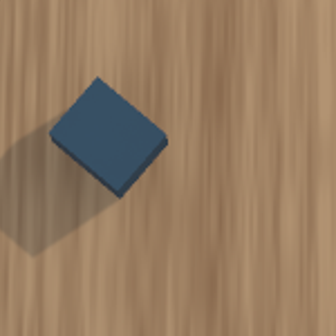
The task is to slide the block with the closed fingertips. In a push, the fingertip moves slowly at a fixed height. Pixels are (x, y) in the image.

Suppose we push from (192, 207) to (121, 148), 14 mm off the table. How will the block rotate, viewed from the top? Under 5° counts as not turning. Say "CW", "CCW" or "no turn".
no turn
